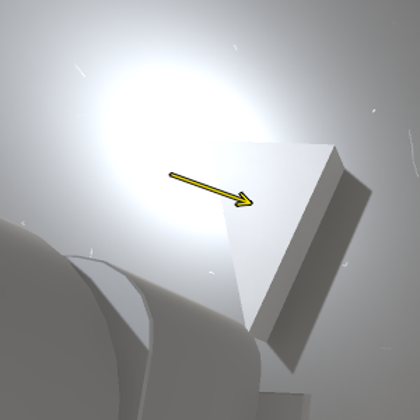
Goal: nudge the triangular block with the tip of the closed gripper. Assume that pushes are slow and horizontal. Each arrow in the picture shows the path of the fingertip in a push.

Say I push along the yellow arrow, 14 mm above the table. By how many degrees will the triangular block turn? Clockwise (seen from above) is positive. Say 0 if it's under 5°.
18
